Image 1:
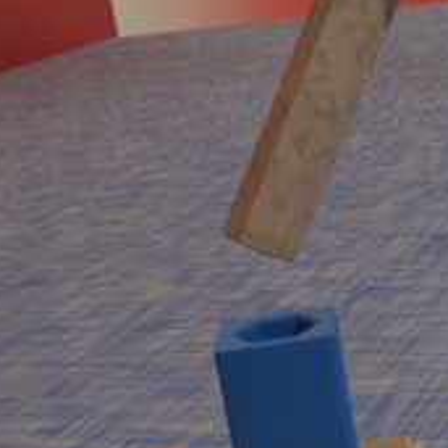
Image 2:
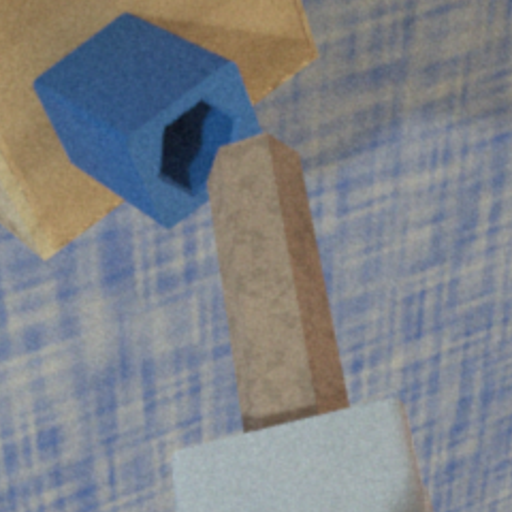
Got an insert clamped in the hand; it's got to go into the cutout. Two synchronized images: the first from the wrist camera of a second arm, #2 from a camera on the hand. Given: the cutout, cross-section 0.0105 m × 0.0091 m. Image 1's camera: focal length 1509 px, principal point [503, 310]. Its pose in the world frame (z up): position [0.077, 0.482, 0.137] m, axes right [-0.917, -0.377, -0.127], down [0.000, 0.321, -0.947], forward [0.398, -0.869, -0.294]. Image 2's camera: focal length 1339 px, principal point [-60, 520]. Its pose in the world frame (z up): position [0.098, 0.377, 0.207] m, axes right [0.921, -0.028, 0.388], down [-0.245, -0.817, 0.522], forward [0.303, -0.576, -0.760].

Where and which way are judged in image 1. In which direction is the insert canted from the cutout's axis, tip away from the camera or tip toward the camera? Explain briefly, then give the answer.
If it were straight, the insert would be seen about 77° from end-on
It's seen about 86° from end-on
Its tail end leans 86 - 77 = 9° away from the camera, so its tip points toward the camera
So: toward

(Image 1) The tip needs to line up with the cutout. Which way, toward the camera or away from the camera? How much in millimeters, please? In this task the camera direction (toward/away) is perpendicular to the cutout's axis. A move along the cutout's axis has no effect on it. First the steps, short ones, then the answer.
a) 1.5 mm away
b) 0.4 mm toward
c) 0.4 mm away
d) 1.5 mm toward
Image 1: tip at [258, 248], cutout at [276, 328]
Image 2: tip at [252, 166], cutout at [199, 147]
Let g be the gap along the axis, d the offset away from image 1's camera, and s the offset to the right in image 1
s ≈ -0.4 mm
In image 1 it looks 10.2 mm out along the axis: 0.96 g + 0.28 d = 10.2
In image 2 it looks 5.9 mm out along the axis: 0.62 g + 0.72 d - 0.31 s = 5.9
Solving: g = 11.1 mm, d = -1.5 mm
So: a

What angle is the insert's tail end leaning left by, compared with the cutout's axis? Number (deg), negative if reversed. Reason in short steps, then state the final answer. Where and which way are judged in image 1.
Tip at [258, 248]
30 mm back along its center line: [346, 25]
If it were straight, that would be at [214, 8]
The difference has a component of 128.5 px right
At about 8.19 px/mm, that's 128.5 / 8.19 = 15.7 mm
Its tail end leans asin(15.7 / 30) = 32° that way, so its tip points left
So: -32
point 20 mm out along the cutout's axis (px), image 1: [248, 177]
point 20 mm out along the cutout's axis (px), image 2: [304, 208]
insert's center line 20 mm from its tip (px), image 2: [277, 310]
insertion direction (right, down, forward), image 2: [-0.39, -0.52, 0.76]
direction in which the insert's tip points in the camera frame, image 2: [0.00, -0.85, 0.53]
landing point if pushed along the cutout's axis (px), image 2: [196, 134]
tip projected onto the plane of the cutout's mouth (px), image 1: [273, 332]
